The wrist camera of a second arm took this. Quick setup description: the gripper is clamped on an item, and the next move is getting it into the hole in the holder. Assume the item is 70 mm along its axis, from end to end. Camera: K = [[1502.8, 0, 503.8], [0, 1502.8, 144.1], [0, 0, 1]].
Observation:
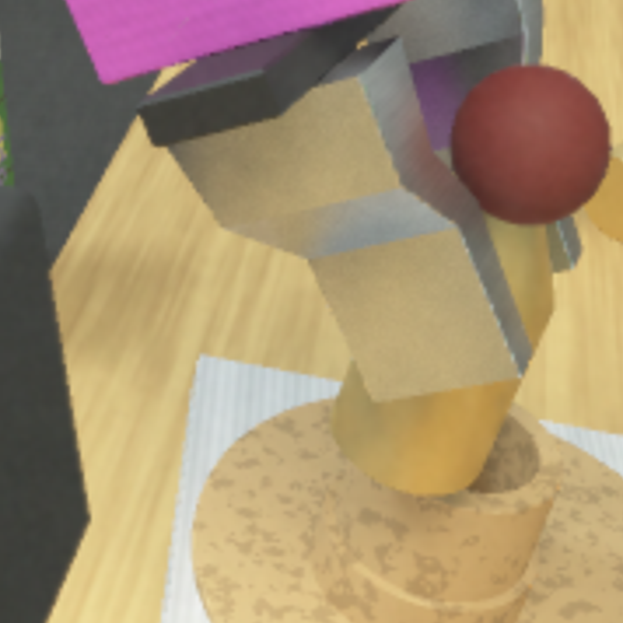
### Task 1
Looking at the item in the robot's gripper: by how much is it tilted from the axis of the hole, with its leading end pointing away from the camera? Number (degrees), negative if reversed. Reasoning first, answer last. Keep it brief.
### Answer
If it were straight, the item would be seen about 54° from end-on
It's seen about 52° from end-on
Its rear end leans 54 - 52 = 2° closer to the camera, so its leading end points farther from the camera
=> +2
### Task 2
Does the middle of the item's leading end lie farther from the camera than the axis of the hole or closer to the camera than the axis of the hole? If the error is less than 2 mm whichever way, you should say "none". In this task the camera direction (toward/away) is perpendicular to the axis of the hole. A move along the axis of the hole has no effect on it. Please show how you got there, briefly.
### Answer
Leading end at (406, 438), hole at (465, 439)
Gap along the axis ≈ 6.8 mm
Pushed straight in, it lands at (395, 471)
Its miss has a component of 53.4 px closer to the camera
Scale that way ≈ 3.53 px/mm
Offset = 53.4 / 3.53 = 15.1 mm
=> Closer
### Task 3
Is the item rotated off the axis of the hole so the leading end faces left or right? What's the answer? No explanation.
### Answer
Left
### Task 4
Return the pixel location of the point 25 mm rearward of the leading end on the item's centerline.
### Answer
(456, 320)
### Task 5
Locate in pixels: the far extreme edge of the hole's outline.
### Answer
(479, 398)
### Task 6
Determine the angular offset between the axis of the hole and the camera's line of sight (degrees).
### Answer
55
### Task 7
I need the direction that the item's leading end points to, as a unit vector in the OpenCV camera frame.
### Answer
[-0.34, 0.83, 0.45]
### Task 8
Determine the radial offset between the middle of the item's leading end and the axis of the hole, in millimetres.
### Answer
17.8
